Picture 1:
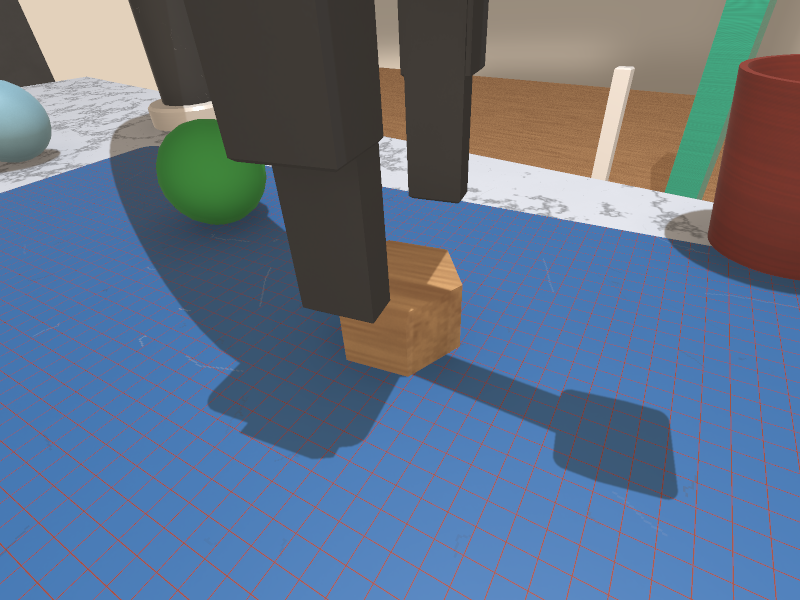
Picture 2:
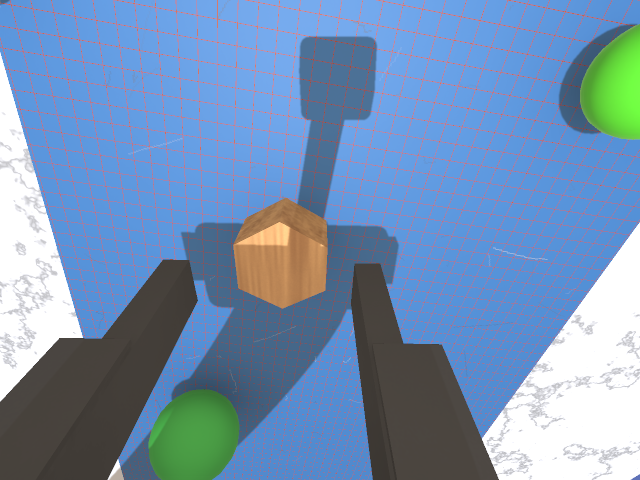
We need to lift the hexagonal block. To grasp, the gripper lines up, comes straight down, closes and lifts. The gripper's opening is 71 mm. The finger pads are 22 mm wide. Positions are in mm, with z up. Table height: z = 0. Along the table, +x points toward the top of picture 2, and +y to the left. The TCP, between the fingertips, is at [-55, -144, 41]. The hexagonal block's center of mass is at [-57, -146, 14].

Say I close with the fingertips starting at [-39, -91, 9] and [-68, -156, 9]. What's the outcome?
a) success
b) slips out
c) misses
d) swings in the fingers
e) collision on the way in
e
